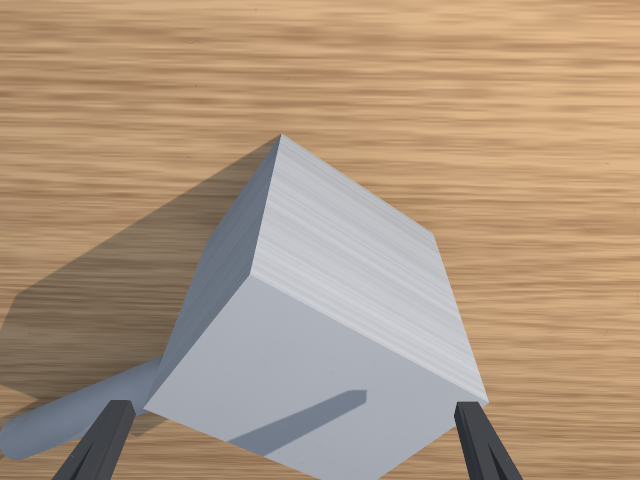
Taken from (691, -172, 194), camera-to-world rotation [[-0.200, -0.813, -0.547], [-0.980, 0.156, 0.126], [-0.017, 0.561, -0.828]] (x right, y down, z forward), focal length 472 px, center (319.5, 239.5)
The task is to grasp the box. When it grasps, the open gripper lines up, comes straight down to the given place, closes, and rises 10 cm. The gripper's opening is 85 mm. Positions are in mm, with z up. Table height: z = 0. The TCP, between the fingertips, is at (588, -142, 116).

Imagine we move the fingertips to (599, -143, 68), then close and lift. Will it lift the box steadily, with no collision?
No.

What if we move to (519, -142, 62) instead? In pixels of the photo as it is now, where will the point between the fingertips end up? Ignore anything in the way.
(337, 399)

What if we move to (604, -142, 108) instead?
(281, 342)

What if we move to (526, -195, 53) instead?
(453, 358)

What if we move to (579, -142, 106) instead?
(302, 399)

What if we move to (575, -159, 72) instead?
(354, 319)

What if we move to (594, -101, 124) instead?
(129, 436)

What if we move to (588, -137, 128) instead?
(270, 452)
